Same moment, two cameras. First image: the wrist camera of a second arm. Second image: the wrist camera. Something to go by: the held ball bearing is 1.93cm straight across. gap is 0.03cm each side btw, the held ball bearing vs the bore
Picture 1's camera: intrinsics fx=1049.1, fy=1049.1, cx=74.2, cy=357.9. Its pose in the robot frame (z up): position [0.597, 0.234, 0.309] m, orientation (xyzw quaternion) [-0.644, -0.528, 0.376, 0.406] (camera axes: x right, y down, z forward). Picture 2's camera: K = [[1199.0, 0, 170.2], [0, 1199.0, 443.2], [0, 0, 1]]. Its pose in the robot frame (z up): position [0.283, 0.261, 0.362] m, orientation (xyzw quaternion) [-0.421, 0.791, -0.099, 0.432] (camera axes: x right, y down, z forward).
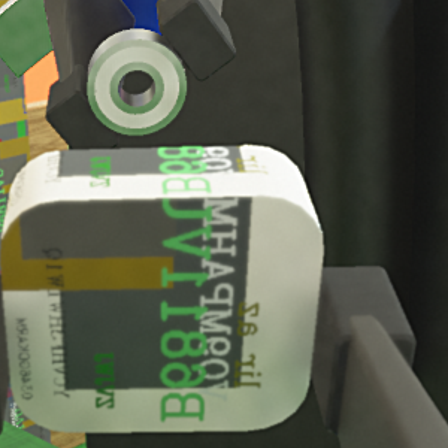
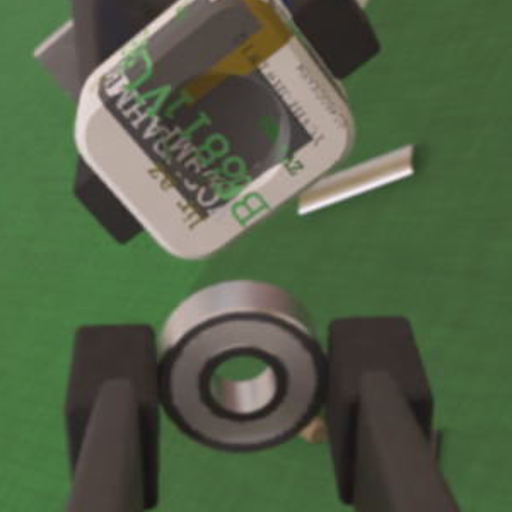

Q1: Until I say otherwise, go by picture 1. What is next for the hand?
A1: It's lined up and straight, so slide it straight in.
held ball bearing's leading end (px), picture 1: (136, 88)
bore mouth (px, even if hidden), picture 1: (147, 263)
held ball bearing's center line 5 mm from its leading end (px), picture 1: (135, 79)
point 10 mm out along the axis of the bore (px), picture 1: (145, 230)
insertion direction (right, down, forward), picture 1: [-0.03, 0.56, -0.83]
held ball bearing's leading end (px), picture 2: (240, 355)
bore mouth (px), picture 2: (222, 136)
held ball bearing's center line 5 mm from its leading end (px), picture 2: (242, 377)
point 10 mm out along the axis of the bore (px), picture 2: (224, 159)
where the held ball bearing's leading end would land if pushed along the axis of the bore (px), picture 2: (222, 135)
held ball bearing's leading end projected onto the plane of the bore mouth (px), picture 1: (146, 263)
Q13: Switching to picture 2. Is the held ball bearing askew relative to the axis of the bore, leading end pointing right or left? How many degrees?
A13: 0°
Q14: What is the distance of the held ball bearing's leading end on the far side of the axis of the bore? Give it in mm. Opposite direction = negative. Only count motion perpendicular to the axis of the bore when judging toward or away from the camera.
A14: 0.0
